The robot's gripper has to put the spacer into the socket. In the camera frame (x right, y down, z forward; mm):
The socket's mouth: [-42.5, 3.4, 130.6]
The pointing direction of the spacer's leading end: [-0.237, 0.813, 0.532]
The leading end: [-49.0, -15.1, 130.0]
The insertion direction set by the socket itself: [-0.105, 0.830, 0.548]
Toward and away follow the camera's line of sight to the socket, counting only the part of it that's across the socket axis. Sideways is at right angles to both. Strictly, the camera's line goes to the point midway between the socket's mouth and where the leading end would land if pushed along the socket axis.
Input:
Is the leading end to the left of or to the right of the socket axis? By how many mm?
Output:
left, 4.5 mm
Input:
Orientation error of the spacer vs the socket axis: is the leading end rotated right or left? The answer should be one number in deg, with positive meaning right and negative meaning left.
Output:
-7.4
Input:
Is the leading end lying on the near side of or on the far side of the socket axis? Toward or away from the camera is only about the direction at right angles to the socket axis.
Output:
far side
